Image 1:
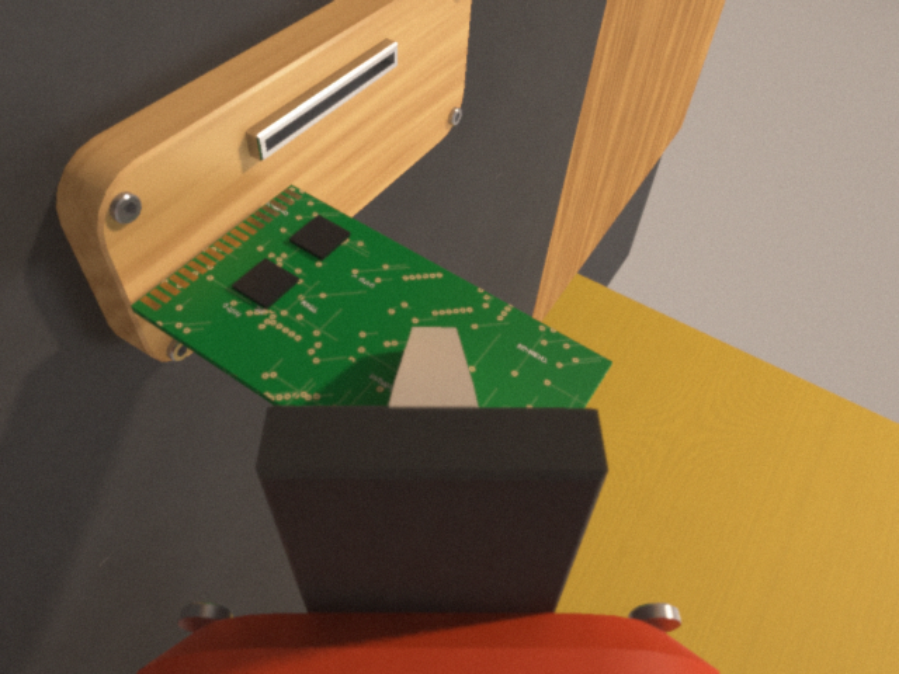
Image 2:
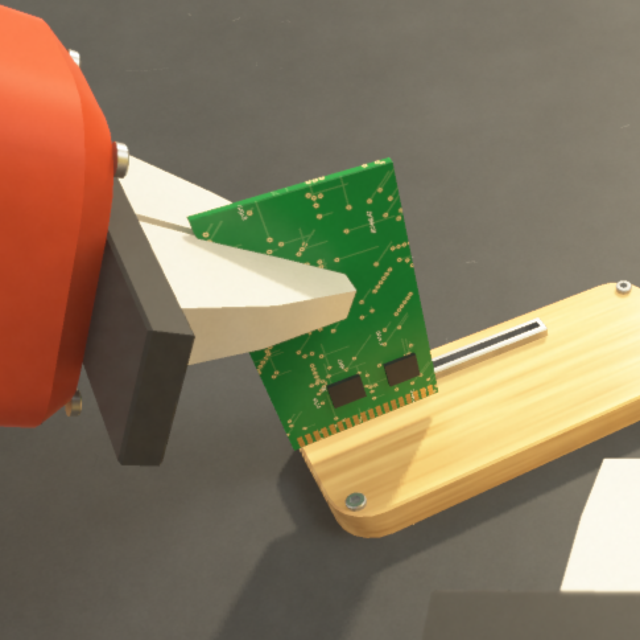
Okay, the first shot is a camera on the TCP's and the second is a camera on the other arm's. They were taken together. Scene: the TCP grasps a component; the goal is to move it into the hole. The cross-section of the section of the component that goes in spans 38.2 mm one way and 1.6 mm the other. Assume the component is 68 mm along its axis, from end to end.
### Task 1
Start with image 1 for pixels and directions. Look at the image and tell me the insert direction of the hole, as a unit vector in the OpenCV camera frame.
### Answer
[-0.84, -0.45, 0.30]

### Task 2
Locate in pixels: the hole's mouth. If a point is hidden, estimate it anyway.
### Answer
(335, 97)

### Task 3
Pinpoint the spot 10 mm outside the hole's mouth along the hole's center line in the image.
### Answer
(377, 116)

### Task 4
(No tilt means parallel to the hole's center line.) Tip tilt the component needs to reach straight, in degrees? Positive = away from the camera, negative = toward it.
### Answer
+2.4°

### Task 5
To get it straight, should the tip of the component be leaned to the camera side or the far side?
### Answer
Lean it 2.4° to the far side.

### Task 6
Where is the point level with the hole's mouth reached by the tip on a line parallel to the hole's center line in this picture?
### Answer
(212, 239)

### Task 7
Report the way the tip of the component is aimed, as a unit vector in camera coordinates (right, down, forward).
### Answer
[-0.83, -0.49, 0.26]

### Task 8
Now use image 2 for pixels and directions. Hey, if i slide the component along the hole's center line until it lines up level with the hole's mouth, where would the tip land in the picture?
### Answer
(368, 422)

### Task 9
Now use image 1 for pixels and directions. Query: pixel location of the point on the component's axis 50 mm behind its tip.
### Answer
(457, 386)

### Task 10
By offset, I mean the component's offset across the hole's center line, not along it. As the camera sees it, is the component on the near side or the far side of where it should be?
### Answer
the near side

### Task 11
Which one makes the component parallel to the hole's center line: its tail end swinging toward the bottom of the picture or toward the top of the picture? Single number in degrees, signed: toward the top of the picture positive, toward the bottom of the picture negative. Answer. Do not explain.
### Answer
+2.5

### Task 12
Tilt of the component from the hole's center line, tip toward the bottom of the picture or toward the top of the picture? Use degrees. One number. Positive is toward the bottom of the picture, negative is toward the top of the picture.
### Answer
-2.5

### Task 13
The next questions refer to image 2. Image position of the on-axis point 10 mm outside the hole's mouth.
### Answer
(471, 320)

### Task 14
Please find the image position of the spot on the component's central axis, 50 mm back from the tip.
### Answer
(318, 264)

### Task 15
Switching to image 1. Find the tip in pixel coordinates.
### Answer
(218, 242)

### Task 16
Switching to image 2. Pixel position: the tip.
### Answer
(367, 418)

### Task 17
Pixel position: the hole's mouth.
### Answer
(476, 348)

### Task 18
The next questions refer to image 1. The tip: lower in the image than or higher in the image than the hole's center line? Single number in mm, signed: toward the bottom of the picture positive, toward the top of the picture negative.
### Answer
+32.9

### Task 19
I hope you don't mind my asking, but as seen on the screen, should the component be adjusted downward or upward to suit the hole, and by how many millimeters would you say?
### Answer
Upward, 32.9 mm

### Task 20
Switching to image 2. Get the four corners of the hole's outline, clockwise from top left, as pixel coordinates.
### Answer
(407, 371), (536, 321), (541, 326), (411, 377)

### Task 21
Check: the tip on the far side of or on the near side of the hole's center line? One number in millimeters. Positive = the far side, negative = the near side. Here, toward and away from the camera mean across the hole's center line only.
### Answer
-19.2
